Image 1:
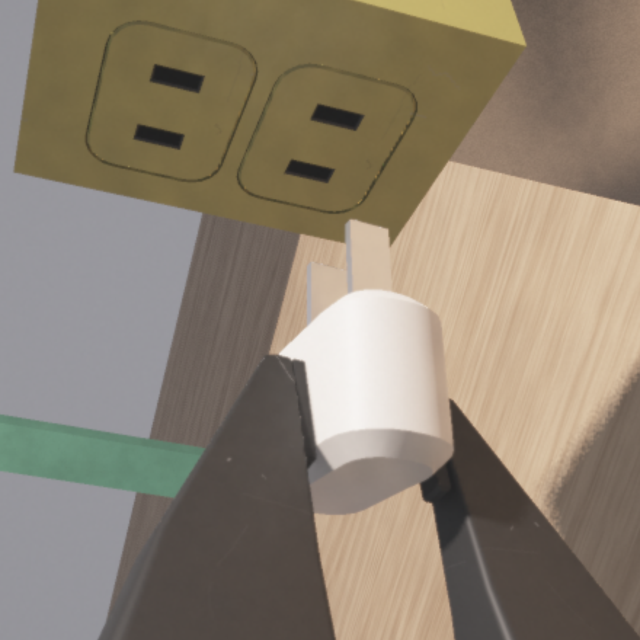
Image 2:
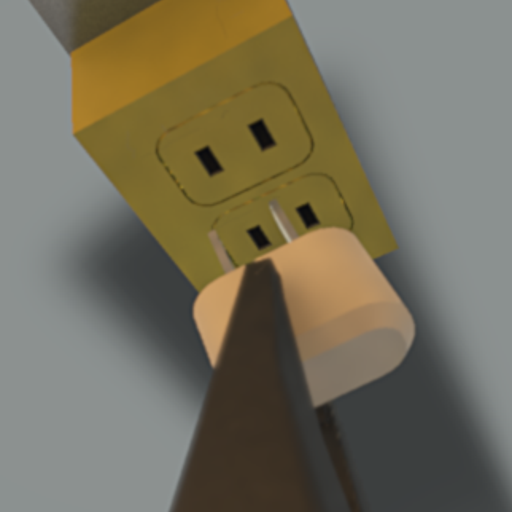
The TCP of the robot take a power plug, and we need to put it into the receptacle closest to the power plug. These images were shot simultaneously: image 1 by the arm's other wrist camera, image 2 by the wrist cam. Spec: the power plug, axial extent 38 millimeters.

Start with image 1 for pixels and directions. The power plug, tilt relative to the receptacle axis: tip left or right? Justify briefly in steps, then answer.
Tip at (345, 246)
30 mm back along its center line: (352, 430)
If it were straight, that would be at (363, 415)
The difference has a component of 12.4 px left
At about 7.59 px/mm, that's 12.4 / 7.59 = 1.6 mm
Its tail end leans asin(1.6 / 30) = 3° that way, so its tip points right
Answer: right
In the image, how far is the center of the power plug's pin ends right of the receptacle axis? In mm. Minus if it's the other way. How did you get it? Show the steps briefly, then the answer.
Tip at (345, 246), receptacle at (322, 145)
Gap along the axis ≈ 25.0 mm
Pushed straight in, it lands at (334, 139)
Its miss has a component of 12.1 px right
Scale that way ≈ 5.89 px/mm
Offset = 12.1 / 5.89 = 2.1 mm
Answer: 2.1
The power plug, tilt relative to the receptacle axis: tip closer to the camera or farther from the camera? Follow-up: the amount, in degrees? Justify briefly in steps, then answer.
If it were straight, the power plug would be seen about 48° from end-on
It's seen about 57° from end-on
Its tail end leans 57 - 48 = 9° farther from the camera, so its tip points closer to the camera
Answer: 9° closer
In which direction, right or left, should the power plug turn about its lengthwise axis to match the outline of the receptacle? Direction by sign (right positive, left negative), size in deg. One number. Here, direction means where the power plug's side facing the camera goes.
-5
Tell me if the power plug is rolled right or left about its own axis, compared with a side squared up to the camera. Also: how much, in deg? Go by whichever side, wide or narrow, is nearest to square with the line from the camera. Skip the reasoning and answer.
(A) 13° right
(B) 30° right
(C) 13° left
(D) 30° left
B
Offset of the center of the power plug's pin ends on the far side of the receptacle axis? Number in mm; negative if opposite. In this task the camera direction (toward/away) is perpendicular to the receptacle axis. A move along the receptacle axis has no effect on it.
-1.0
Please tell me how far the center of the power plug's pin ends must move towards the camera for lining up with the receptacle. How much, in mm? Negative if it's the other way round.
-1.0
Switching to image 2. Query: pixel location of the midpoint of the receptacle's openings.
(235, 148)
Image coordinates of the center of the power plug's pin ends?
(246, 226)
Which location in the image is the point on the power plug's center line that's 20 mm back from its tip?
(283, 296)
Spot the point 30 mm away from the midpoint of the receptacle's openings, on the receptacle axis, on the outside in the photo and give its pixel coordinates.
(263, 244)
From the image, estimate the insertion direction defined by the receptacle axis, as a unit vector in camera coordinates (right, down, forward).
[-0.08, -0.69, 0.72]
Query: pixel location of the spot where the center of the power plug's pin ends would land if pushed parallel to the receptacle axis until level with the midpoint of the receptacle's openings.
(225, 148)
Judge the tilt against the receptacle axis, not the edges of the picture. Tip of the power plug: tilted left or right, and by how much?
Left by 8°
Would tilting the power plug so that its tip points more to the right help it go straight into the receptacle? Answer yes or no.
yes
